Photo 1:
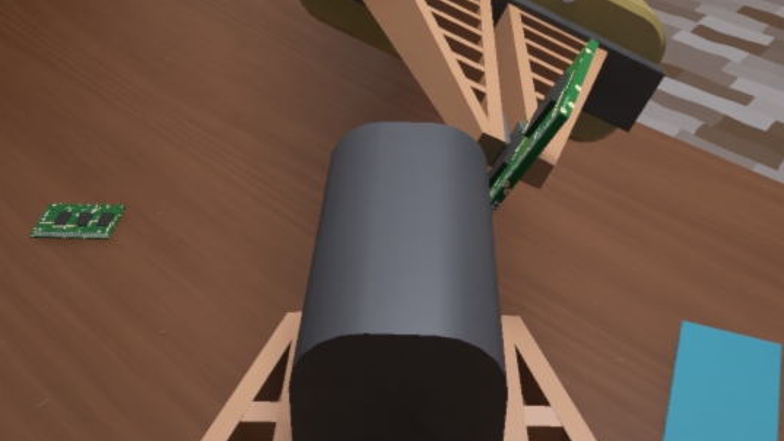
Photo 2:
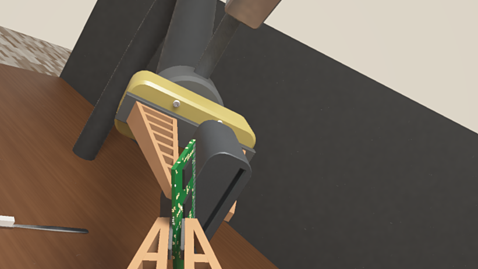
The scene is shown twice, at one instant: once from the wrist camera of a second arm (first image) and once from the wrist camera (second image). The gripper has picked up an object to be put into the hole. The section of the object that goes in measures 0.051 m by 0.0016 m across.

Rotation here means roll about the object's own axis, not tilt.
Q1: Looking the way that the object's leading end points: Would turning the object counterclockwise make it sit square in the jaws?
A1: No
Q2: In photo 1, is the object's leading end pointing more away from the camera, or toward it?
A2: Toward
